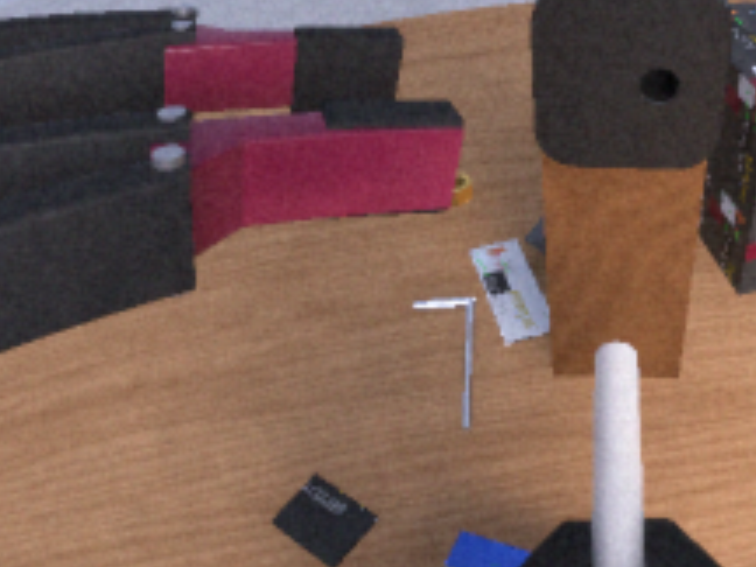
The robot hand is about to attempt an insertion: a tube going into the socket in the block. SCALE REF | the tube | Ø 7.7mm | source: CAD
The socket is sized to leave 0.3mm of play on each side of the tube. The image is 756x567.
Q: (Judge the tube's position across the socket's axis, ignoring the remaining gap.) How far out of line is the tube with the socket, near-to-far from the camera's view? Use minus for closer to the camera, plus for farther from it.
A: +23.0 mm

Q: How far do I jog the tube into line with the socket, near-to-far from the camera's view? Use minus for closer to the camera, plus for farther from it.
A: -23.0 mm

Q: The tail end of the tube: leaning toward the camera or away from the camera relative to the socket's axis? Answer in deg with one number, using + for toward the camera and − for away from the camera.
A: +5

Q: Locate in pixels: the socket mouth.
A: [659, 86]

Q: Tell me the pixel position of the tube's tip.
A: [616, 358]

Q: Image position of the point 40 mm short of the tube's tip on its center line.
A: [618, 542]

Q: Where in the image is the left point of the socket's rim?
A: [640, 86]

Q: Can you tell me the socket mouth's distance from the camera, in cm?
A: 17.7 cm

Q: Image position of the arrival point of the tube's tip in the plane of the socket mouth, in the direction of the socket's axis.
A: [620, 171]
